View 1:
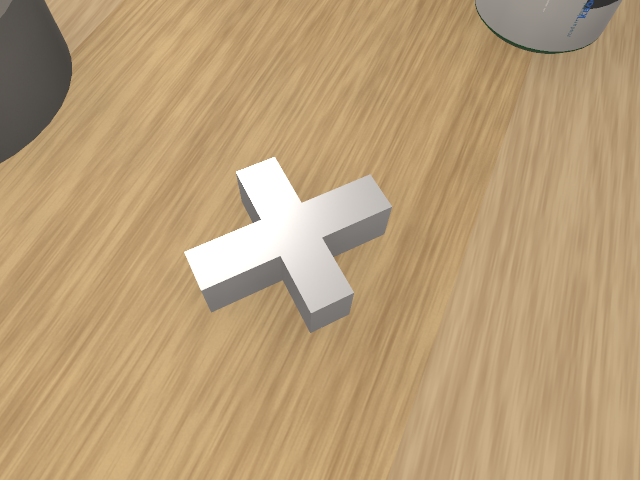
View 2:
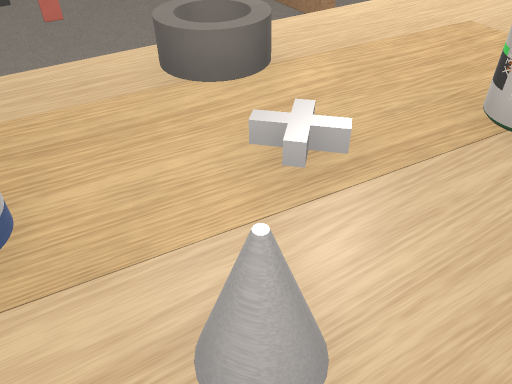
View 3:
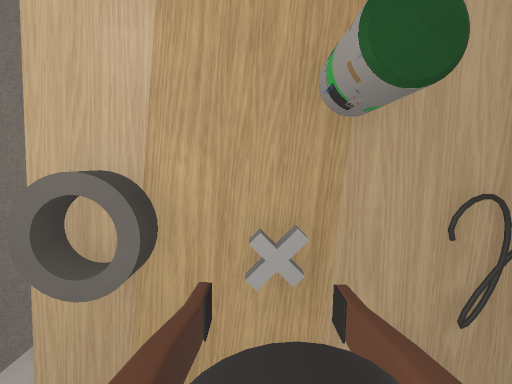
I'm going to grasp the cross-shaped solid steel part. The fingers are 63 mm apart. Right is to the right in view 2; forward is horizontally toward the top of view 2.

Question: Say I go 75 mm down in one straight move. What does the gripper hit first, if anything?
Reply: Nothing
